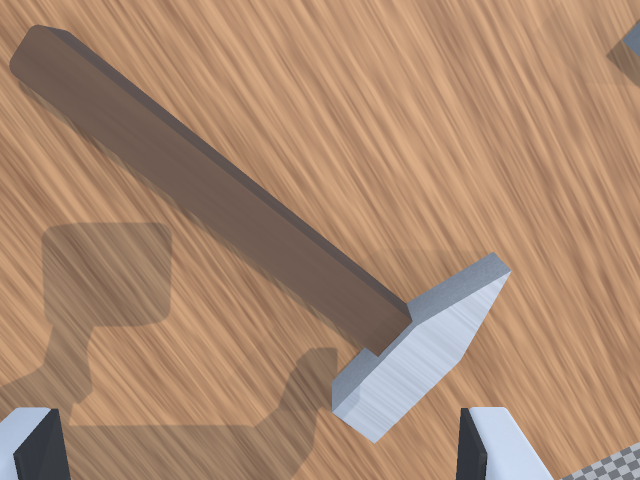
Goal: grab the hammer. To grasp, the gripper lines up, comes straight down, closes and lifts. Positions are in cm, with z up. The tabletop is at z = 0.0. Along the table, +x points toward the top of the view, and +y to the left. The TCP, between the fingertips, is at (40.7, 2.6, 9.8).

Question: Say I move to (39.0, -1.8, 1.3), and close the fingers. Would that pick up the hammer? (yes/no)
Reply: yes

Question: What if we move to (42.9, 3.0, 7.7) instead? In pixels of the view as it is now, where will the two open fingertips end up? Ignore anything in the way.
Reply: (79, 318) and (430, 316)
